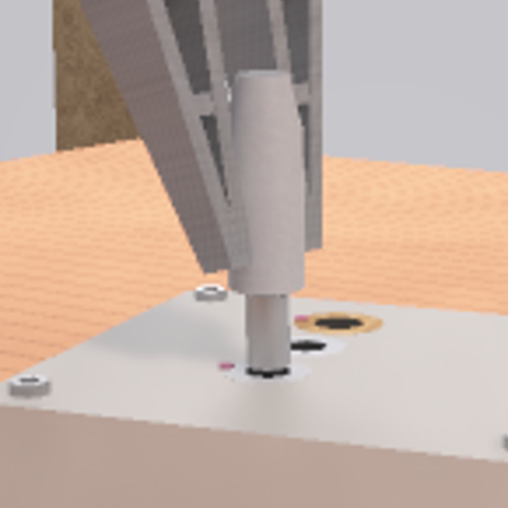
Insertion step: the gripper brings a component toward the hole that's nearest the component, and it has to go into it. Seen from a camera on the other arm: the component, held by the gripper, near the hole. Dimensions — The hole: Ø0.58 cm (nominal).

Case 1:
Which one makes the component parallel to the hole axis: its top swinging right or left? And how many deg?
Right, 1 degree

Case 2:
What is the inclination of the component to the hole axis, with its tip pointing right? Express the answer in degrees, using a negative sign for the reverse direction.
1

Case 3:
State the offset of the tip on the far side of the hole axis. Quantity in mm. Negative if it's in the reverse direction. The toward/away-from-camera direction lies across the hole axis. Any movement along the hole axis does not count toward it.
-0.1
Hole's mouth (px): (268, 371)
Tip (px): (268, 370)
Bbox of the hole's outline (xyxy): [245, 365, 291, 378]
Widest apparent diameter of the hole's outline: 46 px
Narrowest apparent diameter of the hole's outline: 12 px
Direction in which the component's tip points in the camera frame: [0.00, 0.97, 0.26]

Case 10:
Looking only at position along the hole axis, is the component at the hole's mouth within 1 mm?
Yes
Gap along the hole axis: 0.2 mm
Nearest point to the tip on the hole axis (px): (268, 369)
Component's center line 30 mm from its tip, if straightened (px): (268, 132)
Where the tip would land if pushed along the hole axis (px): (268, 371)
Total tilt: 3 degrees
